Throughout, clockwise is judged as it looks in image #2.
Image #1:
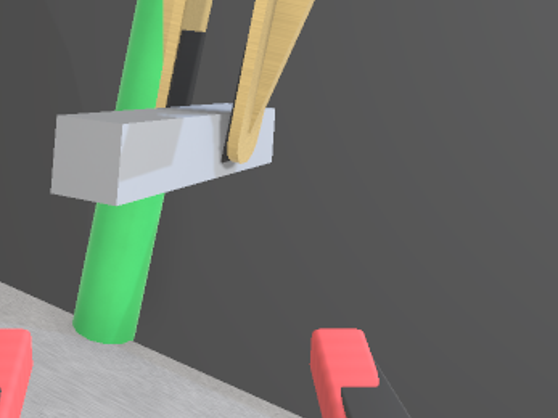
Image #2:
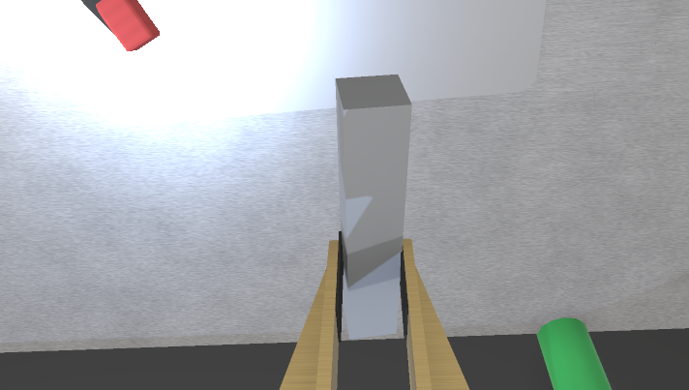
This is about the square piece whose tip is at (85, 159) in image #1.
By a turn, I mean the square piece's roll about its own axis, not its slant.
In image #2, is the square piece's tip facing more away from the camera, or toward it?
Toward
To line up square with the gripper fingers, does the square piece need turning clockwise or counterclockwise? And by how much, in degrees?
Clockwise, 8.7°
